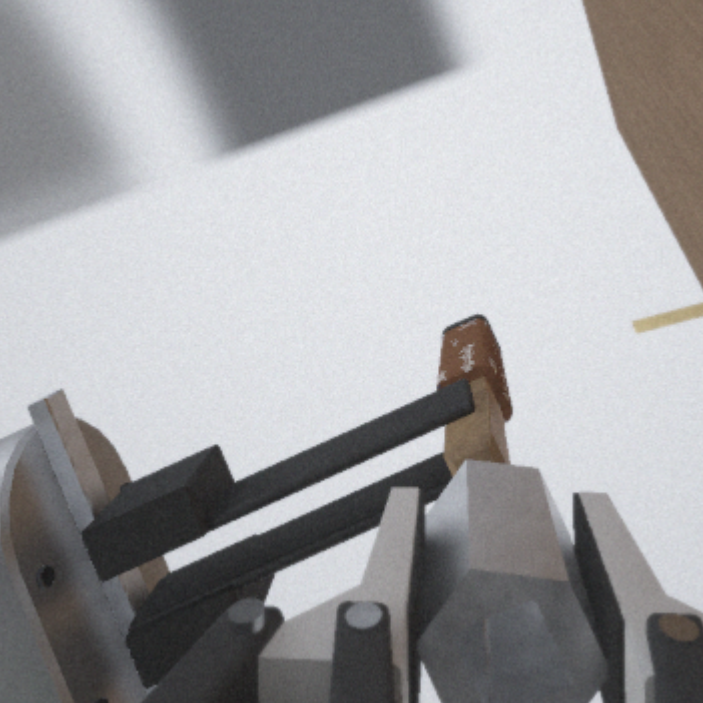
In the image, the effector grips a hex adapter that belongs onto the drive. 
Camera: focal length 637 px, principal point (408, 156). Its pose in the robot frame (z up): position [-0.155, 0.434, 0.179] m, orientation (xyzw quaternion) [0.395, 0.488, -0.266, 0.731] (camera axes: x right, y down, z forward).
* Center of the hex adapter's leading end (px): (496, 524)
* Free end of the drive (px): (478, 471)
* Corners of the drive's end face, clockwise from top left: (448, 459), (489, 441), (508, 484), (467, 501)
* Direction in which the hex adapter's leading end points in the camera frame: [0.07, -0.01, 1.00]
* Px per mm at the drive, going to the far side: 4.4
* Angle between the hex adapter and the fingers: 0°
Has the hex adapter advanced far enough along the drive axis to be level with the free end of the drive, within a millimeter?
No
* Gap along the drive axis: 23.9 mm
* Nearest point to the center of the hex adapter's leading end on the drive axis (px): (481, 531)
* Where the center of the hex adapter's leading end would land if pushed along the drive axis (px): (491, 465)
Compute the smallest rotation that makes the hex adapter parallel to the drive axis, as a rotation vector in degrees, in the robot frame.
[0, 0, 1]
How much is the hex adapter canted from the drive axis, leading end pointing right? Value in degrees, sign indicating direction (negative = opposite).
-1
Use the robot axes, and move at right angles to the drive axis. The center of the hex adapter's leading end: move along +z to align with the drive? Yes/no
Yes
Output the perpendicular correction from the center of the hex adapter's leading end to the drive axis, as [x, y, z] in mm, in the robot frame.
[0.2, 0.6, 3.2]
